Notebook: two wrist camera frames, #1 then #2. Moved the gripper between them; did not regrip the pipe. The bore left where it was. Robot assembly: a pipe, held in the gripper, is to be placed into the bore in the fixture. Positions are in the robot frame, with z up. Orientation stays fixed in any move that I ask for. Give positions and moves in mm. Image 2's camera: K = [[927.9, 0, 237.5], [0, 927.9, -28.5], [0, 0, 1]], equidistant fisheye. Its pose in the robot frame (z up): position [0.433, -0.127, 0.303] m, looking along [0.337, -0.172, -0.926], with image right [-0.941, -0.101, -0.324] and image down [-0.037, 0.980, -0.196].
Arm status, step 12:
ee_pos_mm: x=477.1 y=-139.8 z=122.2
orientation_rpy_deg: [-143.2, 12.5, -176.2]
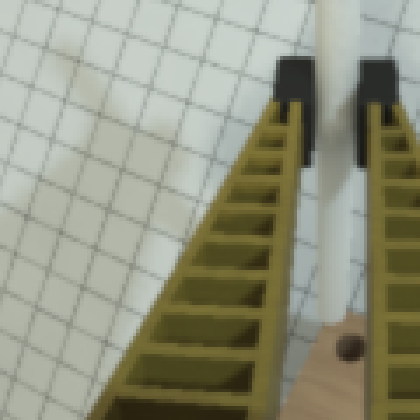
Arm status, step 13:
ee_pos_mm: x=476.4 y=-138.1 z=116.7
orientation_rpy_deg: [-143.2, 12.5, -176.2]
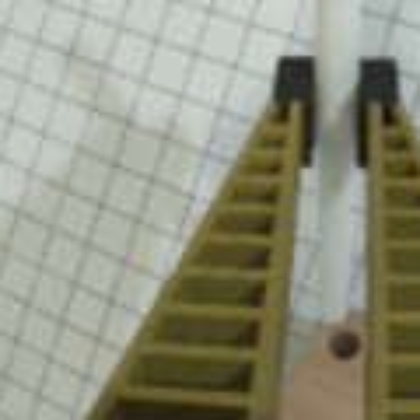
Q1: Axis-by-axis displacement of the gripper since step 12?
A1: x=-0.7 y=1.7 z=-5.5
